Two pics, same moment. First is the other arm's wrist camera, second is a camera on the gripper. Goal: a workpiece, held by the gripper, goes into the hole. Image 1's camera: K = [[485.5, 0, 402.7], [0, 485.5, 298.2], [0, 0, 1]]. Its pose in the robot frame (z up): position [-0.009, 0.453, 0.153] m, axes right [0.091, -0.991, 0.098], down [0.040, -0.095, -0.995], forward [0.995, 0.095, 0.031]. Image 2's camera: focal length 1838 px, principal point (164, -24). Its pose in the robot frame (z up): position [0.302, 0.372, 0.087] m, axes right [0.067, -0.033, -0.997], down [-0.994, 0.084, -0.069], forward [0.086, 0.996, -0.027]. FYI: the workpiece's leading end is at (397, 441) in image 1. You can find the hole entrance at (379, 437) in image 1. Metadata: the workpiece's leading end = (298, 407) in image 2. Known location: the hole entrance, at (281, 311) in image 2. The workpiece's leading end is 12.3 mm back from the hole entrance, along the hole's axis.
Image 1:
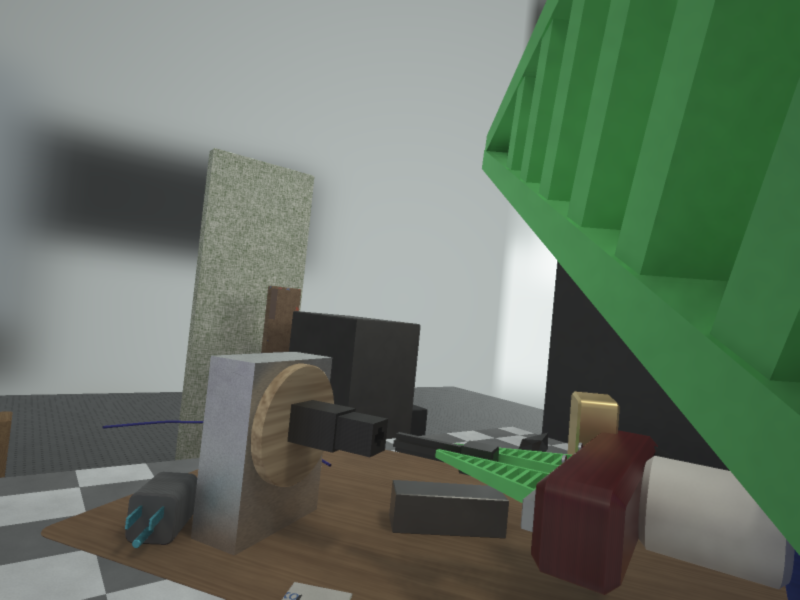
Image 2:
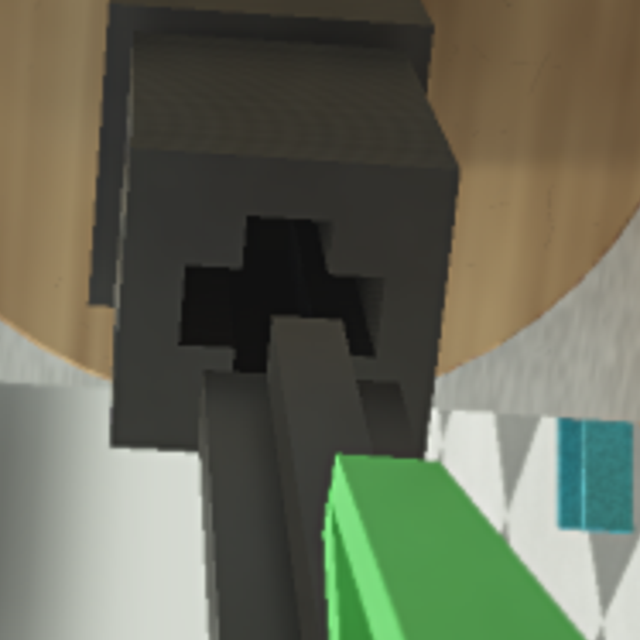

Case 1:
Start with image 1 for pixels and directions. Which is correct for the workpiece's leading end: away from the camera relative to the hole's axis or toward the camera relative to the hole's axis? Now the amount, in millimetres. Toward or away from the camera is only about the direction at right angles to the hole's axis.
0 mm
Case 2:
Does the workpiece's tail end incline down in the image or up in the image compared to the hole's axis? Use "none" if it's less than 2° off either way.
none
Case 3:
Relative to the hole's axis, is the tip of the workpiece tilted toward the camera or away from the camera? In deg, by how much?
0.0°
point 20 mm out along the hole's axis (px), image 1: (408, 444)
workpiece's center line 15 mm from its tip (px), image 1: (419, 446)
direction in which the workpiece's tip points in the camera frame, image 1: [-0.91, -0.07, 0.42]
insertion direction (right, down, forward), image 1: [-0.90, -0.08, 0.42]
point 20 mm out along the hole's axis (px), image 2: (308, 477)
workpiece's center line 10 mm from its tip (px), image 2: (313, 502)
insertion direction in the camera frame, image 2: [-0.01, -0.25, 0.97]
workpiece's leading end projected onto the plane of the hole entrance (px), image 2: (282, 313)
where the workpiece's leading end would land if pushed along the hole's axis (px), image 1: (379, 437)
